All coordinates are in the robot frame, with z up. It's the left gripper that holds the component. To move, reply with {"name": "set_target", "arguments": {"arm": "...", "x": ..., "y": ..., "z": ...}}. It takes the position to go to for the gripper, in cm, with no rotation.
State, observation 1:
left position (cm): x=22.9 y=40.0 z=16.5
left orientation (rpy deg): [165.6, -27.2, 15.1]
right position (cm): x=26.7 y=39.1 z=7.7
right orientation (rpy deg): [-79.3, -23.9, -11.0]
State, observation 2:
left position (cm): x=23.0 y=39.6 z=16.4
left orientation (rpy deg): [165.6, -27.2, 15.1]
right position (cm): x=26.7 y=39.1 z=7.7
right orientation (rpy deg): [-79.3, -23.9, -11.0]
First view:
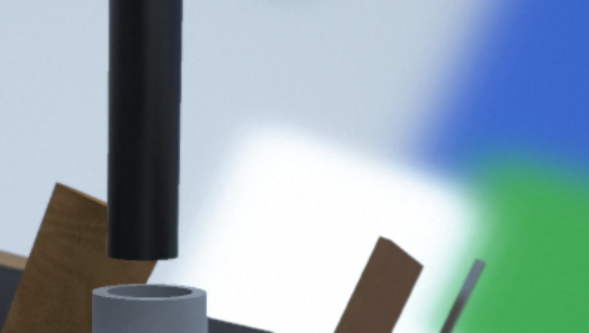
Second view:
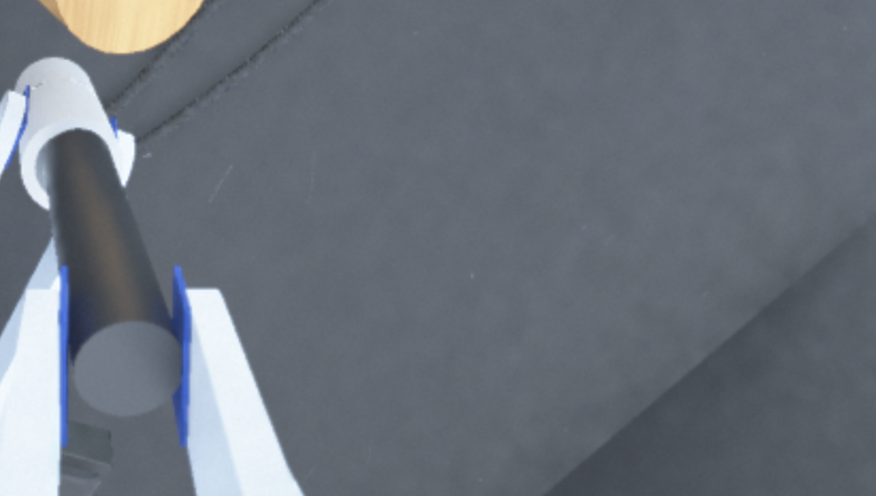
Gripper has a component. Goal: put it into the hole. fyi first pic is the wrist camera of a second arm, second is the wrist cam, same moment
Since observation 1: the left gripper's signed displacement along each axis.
x=0.1 y=-0.4 z=-0.1
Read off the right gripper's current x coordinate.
26.7
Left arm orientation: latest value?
[165.6, -27.2, 15.1]
